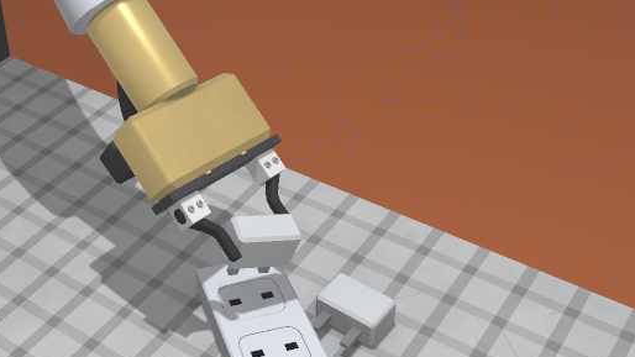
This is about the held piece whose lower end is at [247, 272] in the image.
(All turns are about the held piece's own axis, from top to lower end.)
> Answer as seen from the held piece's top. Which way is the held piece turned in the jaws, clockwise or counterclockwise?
Clockwise

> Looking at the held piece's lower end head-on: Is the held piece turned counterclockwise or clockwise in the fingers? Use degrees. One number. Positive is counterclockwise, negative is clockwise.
29

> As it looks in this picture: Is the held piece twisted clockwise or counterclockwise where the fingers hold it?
Clockwise

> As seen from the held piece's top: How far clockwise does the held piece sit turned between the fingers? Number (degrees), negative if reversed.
29
